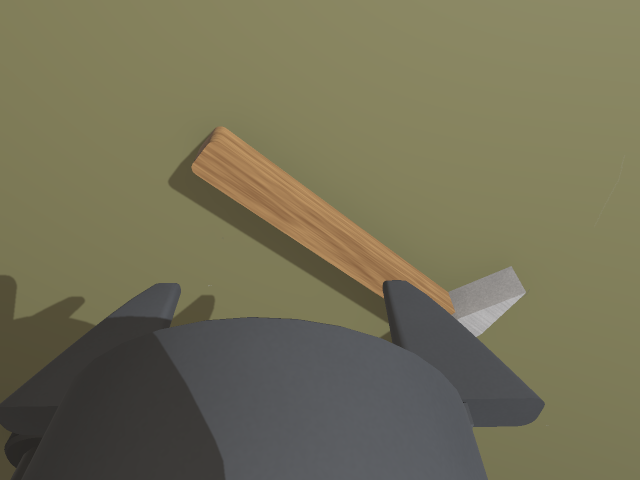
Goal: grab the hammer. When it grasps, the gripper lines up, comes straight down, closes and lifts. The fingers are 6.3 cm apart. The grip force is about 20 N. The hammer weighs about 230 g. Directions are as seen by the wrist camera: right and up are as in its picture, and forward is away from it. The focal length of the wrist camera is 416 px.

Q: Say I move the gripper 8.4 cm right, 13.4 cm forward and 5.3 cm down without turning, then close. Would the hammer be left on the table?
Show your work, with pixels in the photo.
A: Open fingertips: [384, 347] and [483, 345]
Their height above the table: 0.7 cm
Way in: clear.
The fingers overlap it by 1.4 cm from their tips.
They meet a corner or a slope.
That's too steep for friction to hold.
Answer: Yes.
